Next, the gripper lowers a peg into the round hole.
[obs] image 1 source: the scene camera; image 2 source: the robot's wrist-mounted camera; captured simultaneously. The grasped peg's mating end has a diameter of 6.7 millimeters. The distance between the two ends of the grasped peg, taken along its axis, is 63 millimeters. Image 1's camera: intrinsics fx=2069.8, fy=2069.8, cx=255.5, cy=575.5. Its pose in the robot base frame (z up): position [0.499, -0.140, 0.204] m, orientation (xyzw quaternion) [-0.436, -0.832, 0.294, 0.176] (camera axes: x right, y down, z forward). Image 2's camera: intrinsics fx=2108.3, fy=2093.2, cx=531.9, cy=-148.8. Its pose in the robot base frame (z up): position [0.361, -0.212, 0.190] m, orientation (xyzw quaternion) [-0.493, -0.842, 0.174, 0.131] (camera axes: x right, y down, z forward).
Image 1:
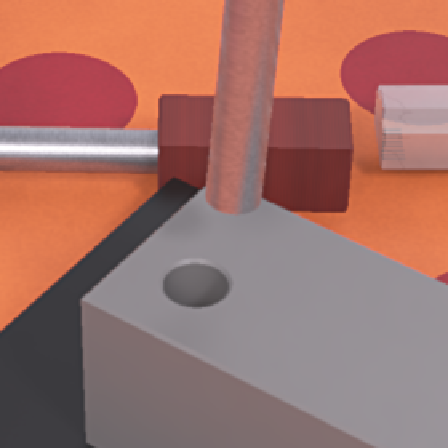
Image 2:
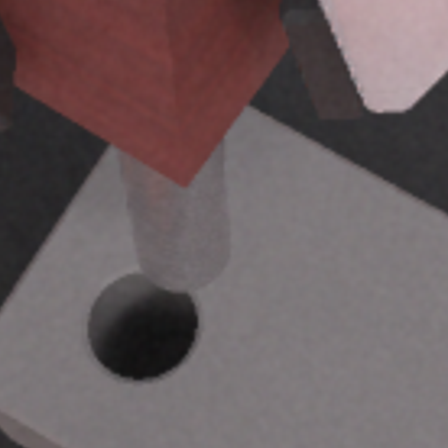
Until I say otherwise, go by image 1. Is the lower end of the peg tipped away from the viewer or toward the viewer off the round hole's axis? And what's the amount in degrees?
Toward, 4 degrees
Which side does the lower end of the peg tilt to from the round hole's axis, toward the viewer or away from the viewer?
Toward
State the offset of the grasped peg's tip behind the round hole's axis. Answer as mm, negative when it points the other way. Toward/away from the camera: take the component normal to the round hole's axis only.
2.7
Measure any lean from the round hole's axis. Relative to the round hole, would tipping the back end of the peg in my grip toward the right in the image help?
No
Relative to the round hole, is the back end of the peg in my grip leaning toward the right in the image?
Yes
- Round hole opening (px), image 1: (195, 282)
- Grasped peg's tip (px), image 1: (233, 198)
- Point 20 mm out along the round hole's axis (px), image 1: (198, 152)
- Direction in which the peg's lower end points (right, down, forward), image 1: [-0.10, 0.69, 0.72]
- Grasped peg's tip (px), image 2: (183, 246)
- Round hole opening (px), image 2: (142, 323)
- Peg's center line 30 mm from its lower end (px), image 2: (162, 79)
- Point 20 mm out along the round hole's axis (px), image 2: (106, 257)
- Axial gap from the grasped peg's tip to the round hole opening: 11.2 mm
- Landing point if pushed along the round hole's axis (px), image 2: (198, 283)
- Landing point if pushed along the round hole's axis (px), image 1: (230, 269)
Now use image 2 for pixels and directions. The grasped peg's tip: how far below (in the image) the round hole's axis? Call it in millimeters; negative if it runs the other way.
-3.1
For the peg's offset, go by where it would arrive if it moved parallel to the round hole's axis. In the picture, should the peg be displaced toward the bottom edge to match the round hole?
Yes
